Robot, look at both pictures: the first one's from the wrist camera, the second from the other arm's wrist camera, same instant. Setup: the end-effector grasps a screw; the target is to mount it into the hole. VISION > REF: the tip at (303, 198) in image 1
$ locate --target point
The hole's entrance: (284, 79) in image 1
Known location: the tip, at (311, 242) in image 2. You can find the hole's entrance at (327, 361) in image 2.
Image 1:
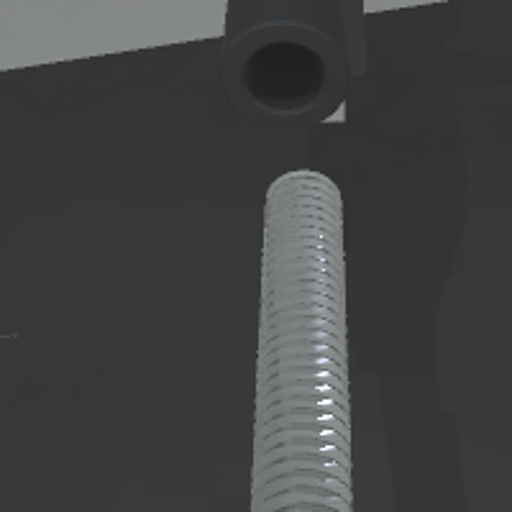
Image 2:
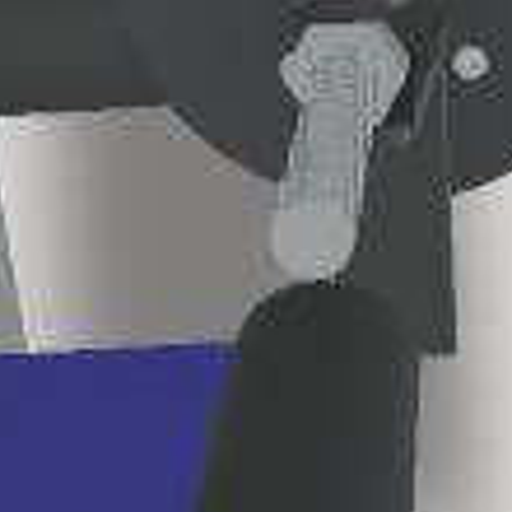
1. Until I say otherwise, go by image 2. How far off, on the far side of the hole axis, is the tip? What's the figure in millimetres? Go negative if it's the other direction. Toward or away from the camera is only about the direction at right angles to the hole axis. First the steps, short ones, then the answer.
Image 2: tip at (311, 242), hole at (327, 361)
Image 1: tip at (303, 198), hole at (284, 79)
Let g be the gap along the axis, d the offset away from image 2's camera, and s the offset to the right in image 2
s ≈ -3.2 mm
In image 2 it looks 10.4 mm out along the axis: 0.49 g - 0.87 d - 0.02 s = 10.4
In image 1 it looks 12.2 mm out along the axis: 0.54 g + 0.26 d - 0.8 s = 12.2
Solving: g = 18.5 mm, d = -1.4 mm
Answer: -1.4
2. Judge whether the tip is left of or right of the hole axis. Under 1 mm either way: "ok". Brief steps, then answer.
Tip at (311, 242), hole at (327, 361)
Gap along the axis ≈ 18.5 mm
Pushed straight in, it lands at (290, 340)
Its miss has a component of 39.7 px left
Scale that way ≈ 12.48 px/mm
Offset = 39.7 / 12.48 = 3.2 mm
Answer: left
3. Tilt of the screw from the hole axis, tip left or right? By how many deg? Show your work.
Tip at (311, 242)
50 mm back along its center line: (348, 64)
If it were straight, that would be at (348, 64)
The difference has a component of 0.0 px left
At about 8.42 px/mm, that's 0.0 / 8.42 = 0.0 mm
Its tail end leans asin(0.0 / 50) = 0° that way
Answer: 0°
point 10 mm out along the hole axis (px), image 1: (283, 129)
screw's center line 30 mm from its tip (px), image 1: (302, 425)
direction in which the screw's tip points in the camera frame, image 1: [-0.03, -0.63, 0.78]
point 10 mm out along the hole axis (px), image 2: (336, 304)
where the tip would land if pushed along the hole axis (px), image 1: (304, 99)
